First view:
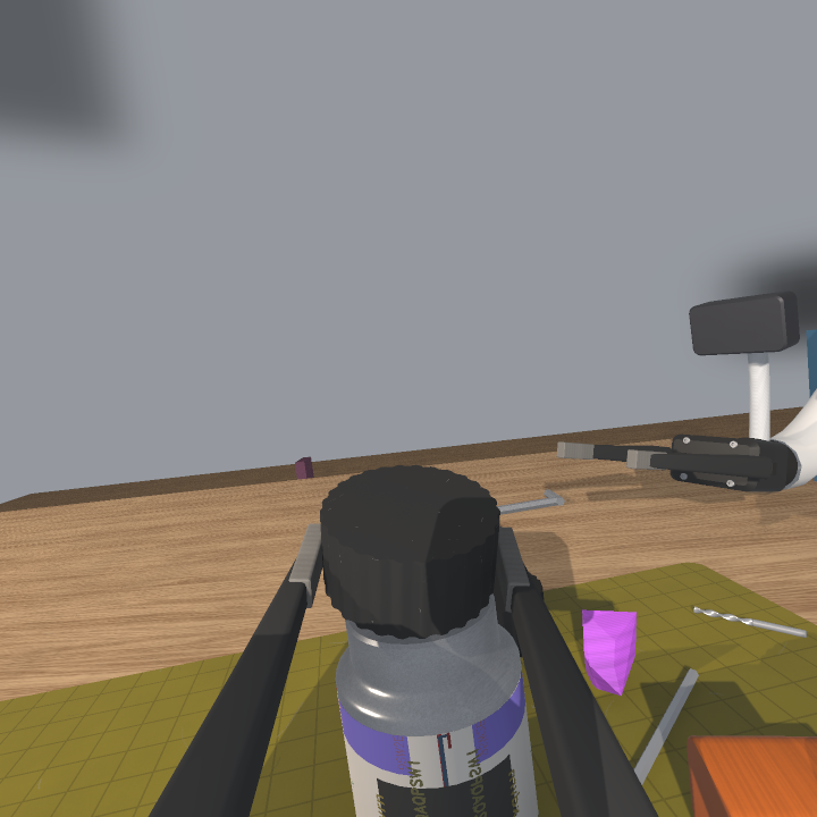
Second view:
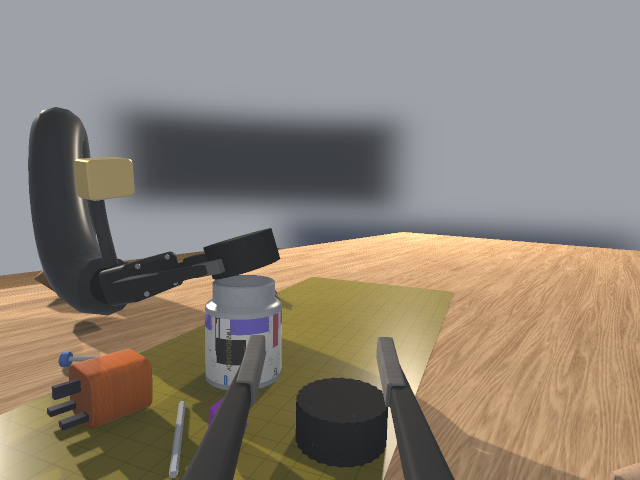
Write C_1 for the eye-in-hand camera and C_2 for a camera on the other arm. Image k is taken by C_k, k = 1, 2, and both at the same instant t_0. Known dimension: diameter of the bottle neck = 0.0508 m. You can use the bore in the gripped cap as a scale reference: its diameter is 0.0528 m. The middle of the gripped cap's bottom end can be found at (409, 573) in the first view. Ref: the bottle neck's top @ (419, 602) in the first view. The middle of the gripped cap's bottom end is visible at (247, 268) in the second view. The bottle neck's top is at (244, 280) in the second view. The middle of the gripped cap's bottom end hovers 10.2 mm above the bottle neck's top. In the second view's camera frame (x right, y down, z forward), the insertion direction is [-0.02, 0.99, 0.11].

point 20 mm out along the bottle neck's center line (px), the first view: (411, 545)
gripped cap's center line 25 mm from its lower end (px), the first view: (410, 509)
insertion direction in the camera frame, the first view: [0.13, 0.99, 0.10]
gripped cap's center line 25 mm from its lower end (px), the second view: (238, 239)
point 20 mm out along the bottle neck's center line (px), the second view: (244, 256)
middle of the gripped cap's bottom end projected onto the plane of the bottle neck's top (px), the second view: (247, 280)
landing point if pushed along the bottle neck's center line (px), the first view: (413, 601)
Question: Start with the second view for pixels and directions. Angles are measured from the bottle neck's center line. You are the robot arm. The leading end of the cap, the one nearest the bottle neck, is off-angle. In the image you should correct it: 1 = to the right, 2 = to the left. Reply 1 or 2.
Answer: 2
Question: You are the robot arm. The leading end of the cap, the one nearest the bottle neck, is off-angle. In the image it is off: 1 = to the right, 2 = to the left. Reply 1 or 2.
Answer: 1
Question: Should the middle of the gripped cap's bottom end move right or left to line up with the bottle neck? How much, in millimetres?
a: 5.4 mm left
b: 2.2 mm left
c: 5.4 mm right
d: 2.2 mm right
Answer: b
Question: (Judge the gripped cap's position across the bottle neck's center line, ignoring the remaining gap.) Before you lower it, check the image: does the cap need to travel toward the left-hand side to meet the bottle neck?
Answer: Yes
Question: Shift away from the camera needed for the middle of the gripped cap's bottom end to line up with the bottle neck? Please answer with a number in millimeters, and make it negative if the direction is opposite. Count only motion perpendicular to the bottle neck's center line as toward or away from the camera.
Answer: -0.9
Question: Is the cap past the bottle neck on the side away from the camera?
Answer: Yes
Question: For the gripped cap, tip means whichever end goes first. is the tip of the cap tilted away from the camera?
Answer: no
